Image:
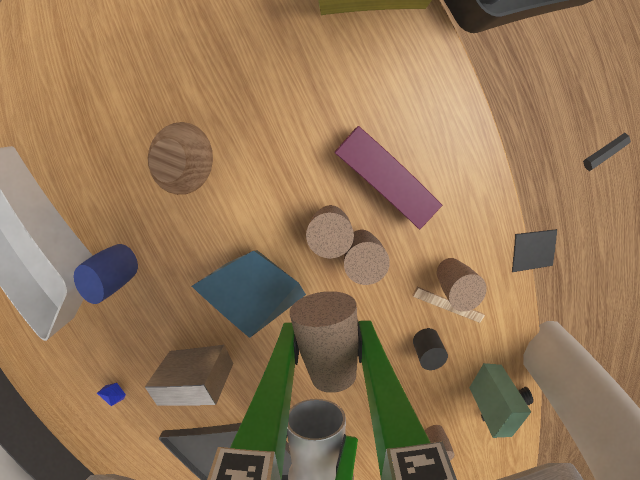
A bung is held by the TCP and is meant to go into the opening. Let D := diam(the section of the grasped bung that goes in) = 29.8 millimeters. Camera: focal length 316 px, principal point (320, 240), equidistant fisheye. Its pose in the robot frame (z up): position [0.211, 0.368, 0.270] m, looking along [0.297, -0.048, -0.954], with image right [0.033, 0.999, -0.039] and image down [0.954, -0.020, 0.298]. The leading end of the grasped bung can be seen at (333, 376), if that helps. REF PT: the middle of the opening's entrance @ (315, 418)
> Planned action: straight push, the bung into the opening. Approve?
No. Swing the bung's tail end 6° right and 3° to the far side, pivoting on its tip. Shift the bung 10.8 mm left and 9.1 mm to the near side. Then guide it straight in.
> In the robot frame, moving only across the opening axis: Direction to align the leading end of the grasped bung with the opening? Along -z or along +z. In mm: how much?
9.6 mm +z
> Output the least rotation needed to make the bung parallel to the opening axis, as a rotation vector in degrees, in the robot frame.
[0, -4, -6]
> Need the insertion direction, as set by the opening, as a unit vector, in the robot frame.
[1.00, 0.00, 0.04]
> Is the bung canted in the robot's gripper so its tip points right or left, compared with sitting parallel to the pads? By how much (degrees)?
6° right
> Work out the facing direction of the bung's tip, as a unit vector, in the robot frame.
[0.99, 0.10, -0.02]
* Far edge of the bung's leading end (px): (332, 362)
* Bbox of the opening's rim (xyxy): [288, 400, 342, 438]
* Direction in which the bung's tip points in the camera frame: [0.14, 0.94, 0.31]
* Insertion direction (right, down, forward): [0.03, 0.96, 0.26]
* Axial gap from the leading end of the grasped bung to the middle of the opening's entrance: 23.3 mm
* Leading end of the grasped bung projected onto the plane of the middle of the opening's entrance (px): (334, 406)
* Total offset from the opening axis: 14.1 mm
